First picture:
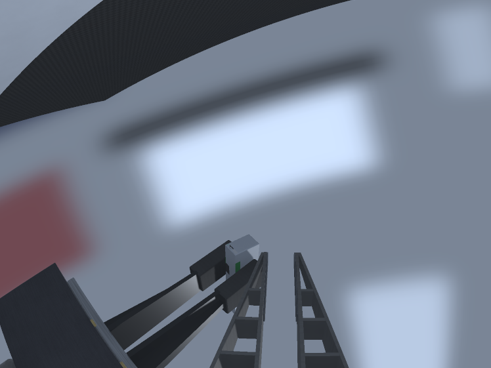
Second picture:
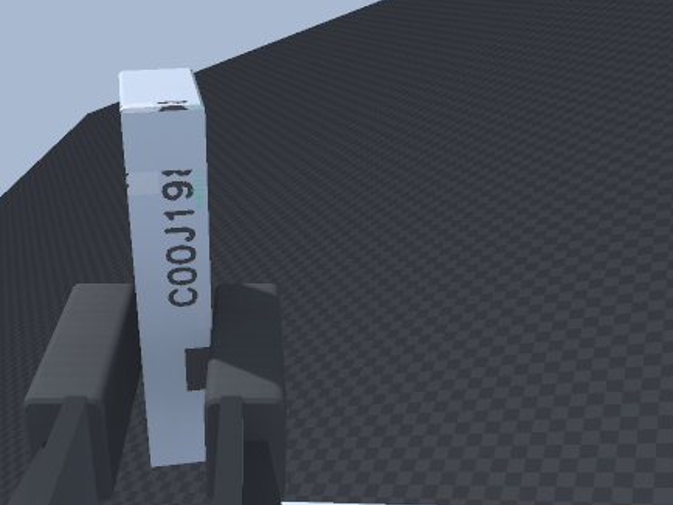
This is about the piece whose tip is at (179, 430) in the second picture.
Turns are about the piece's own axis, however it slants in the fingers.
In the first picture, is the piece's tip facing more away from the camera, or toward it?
Toward
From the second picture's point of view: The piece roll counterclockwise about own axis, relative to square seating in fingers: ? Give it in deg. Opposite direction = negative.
9
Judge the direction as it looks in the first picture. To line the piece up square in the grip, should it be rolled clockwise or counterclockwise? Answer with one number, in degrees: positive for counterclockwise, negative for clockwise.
9
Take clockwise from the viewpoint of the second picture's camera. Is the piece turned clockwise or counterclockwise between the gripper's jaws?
Counterclockwise
